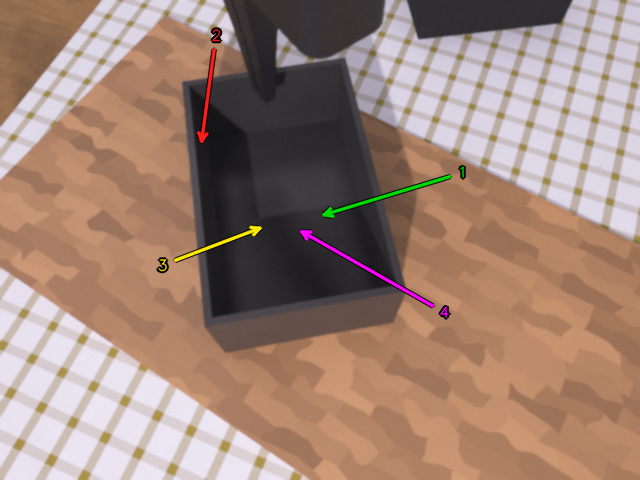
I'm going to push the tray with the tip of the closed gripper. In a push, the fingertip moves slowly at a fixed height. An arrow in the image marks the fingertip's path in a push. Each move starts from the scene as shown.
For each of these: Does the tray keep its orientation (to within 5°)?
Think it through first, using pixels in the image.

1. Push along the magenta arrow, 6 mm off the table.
Center of mass: [287, 207]
Path: [432, 305] to [301, 231]
Looking along the push, its line passes 3 mm left of the center of mass.
The fingertip meets that side 42° from head-on, so it slides along it, and the force ends up left of the center of mass.
That turns it clockwise.
Answer: No

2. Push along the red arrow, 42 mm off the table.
Center of mass: [287, 207]
Path: [214, 49] to [201, 141]
Looking along the push, its line passes 53 mm right of the center of mass.
Pushing on the right turns it counterclockwise.
Answer: No
